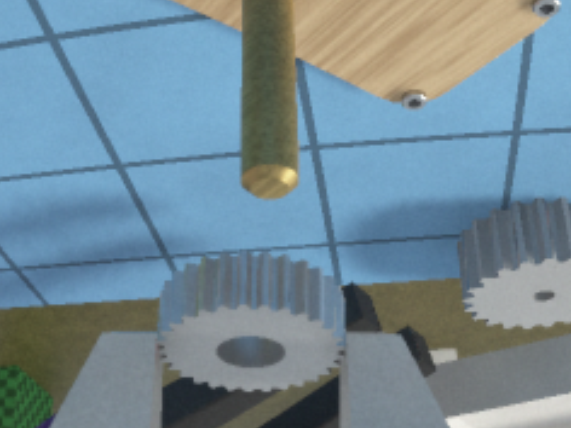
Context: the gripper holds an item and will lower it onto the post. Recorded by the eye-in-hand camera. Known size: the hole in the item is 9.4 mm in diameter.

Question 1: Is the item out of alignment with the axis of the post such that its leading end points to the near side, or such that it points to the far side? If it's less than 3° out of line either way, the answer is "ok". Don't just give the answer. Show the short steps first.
Leading end at [252, 301]
10 mm back along its center line: [250, 365]
If it were straight, that would be at [251, 368]
The difference has a component of 2.4 px to the near side
At about 2.65 px/mm, that's 2.4 / 2.65 = 0.9 mm
Its back end leans asin(0.9 / 10) = 5° that way, so its leading end points to the far side
So: Far side
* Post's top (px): [269, 189]
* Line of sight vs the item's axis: 60°
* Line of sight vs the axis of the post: 57°
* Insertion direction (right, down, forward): [0.02, -0.90, 0.44]
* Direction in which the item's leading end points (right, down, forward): [0.03, -0.86, 0.52]
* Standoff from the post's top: 18.7 mm
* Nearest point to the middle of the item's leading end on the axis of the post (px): [270, 302]
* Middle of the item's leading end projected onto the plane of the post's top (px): [252, 188]
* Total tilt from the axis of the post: 5°
